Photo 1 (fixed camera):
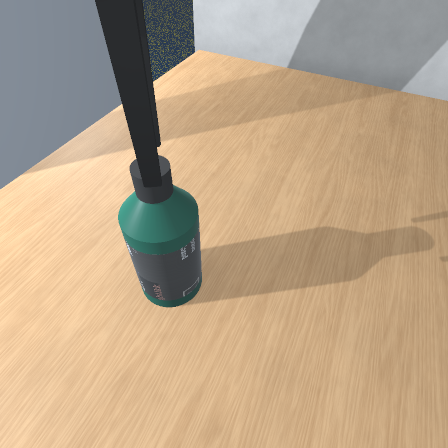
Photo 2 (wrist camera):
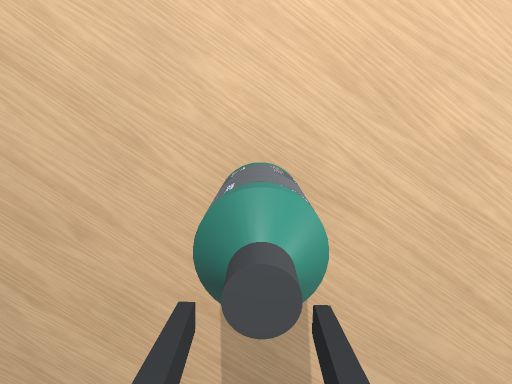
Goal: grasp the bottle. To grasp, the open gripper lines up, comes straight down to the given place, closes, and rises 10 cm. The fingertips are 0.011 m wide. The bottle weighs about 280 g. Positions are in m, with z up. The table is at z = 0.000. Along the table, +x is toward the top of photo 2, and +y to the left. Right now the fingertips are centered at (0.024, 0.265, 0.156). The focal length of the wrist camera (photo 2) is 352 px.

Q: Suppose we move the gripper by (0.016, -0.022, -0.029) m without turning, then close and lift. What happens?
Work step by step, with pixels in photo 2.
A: Open fingertips: (262, 239) and (358, 242)
Their height above the table: 0.127 m
Way in: a finger hits the bottle at (262, 263).
Answer: A finger hits the bottle on the way in.
